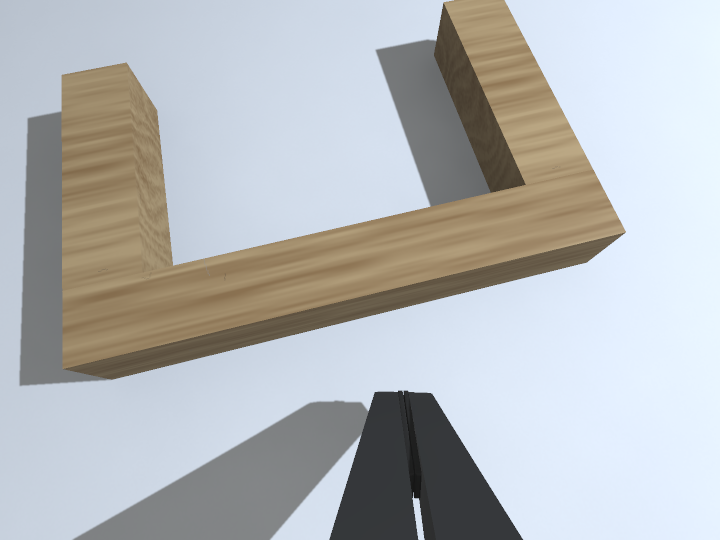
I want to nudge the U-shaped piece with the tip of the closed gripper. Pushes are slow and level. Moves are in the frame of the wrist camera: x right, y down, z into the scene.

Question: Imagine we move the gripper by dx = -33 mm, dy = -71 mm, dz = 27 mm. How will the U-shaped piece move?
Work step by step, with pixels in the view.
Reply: The push goes from (402, 400) to (293, 158).
In the view, it goes mostly up.
The center of mass is at (332, 204). Projected to the push's height, it's at (332, 199).
The push's line passes left of the center of mass.
Pushing up, left of the center of mass, turns it clockwise.
Answer: It slides, and turns clockwise by about 20° (seen from above).

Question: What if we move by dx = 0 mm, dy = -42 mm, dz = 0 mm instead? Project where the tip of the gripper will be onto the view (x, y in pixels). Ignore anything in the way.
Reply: (402, 239)
